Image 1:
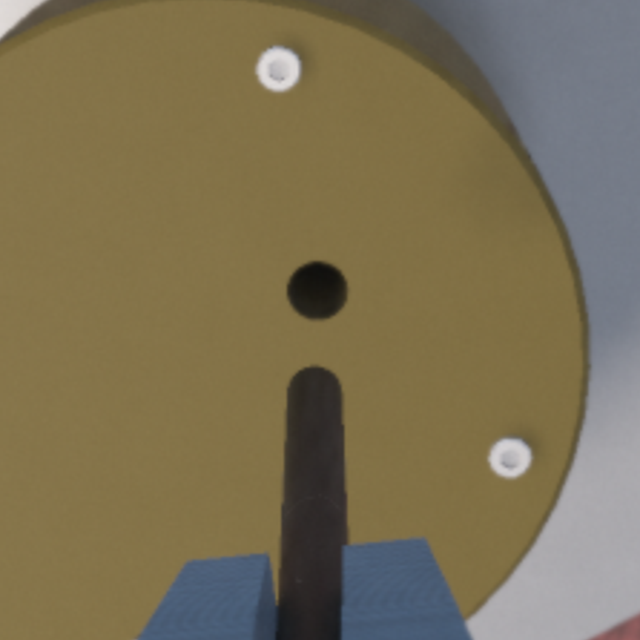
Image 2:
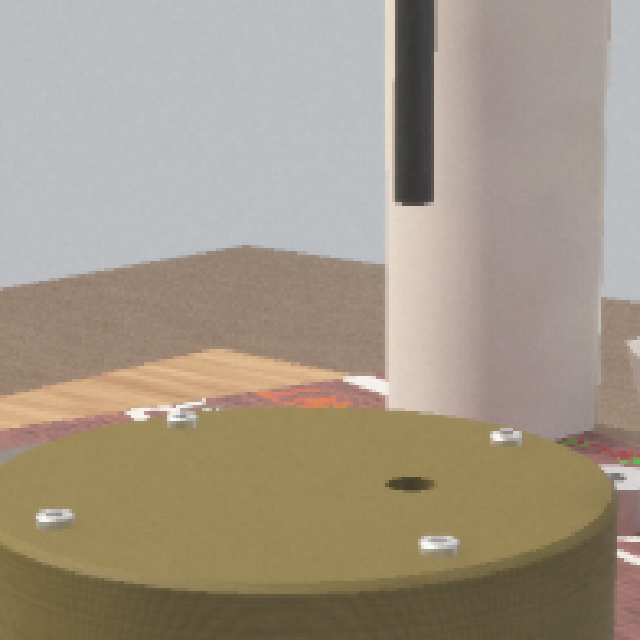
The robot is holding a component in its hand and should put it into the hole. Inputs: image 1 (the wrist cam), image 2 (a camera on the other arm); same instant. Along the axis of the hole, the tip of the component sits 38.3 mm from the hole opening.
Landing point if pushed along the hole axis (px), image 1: [314, 286]
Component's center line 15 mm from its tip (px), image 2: [414, 86]
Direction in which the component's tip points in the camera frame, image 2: [0.01, 0.96, 0.28]
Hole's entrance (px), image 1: [317, 291]
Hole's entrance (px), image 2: [411, 483]
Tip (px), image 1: [314, 392]
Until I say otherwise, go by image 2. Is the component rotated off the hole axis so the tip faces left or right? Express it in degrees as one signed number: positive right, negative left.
0
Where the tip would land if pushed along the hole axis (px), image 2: [412, 482]
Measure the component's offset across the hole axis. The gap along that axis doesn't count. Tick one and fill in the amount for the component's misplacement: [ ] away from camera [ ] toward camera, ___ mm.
Away from camera, 1 mm
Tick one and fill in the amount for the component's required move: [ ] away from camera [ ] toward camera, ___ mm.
Toward camera, 1 mm
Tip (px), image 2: [413, 202]
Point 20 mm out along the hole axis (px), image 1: [317, 342]
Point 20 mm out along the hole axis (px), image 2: [411, 340]
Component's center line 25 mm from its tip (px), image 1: [314, 488]
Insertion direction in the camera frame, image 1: [0.00, -0.29, 0.96]
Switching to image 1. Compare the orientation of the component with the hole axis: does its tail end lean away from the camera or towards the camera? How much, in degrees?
0°
